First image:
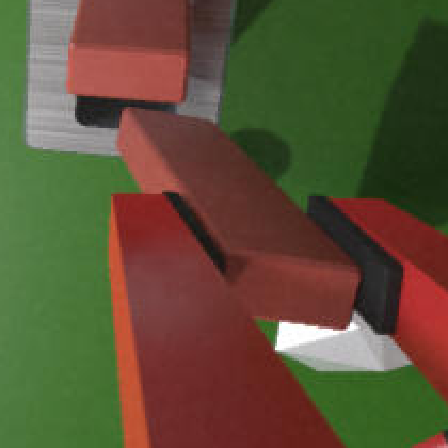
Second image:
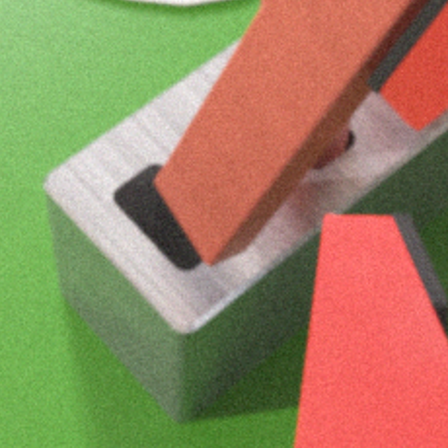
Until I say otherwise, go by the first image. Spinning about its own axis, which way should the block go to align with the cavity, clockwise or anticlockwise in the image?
It should go anticlockwise.
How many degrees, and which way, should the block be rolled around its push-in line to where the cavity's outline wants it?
8° counterclockwise.
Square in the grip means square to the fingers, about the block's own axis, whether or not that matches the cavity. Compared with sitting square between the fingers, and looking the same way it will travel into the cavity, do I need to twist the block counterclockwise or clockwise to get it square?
counterclockwise
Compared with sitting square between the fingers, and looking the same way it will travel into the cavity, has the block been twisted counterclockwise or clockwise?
clockwise
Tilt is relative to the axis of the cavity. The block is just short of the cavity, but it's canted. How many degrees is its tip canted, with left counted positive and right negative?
+11°
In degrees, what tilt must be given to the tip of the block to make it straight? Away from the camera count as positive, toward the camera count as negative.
-14°
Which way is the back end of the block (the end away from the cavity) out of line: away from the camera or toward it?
Toward it
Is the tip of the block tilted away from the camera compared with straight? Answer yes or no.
yes
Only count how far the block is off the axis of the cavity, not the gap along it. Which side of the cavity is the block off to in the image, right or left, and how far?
Right, 8.0 mm
